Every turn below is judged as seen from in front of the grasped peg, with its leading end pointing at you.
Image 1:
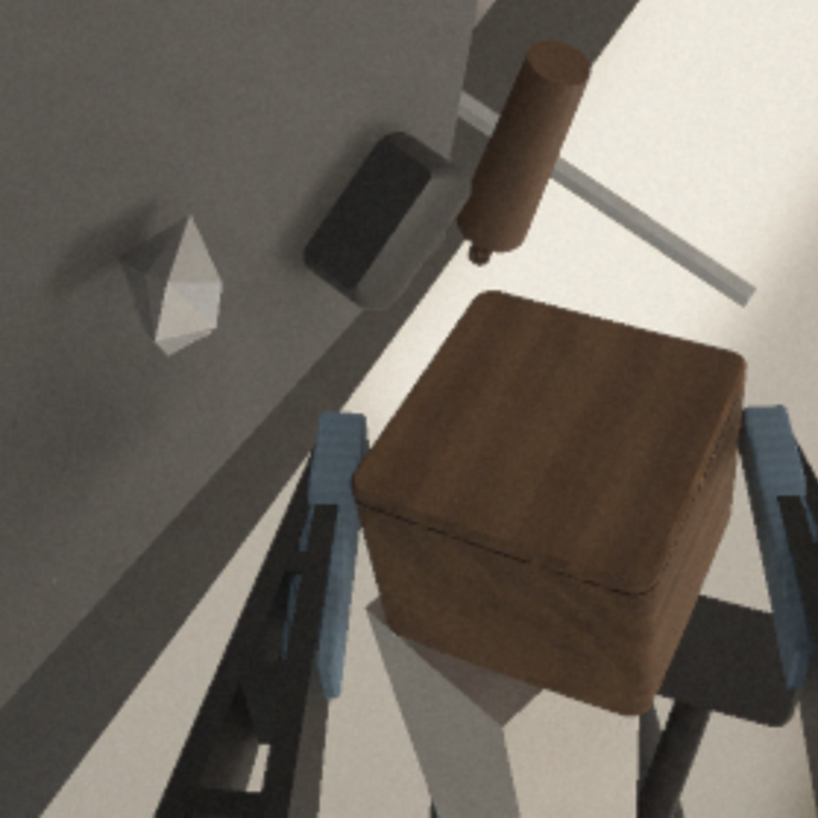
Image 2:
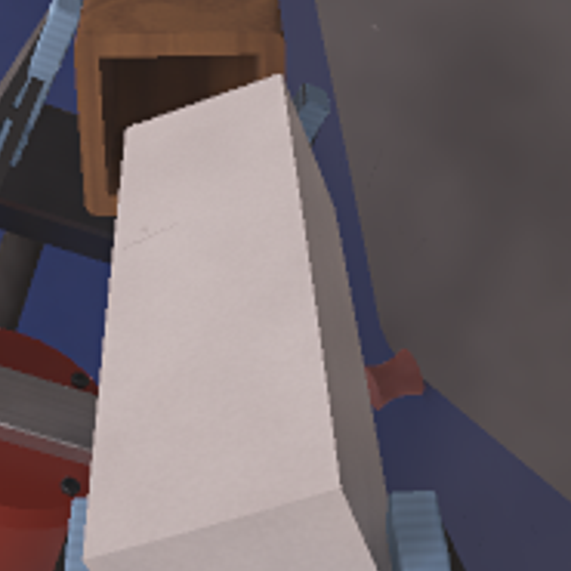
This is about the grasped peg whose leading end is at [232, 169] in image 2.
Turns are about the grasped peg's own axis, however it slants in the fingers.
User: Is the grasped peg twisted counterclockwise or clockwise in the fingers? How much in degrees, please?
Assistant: clockwise, 20°
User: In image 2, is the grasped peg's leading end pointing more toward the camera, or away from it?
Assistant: away
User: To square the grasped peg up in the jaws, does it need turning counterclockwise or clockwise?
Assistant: counterclockwise
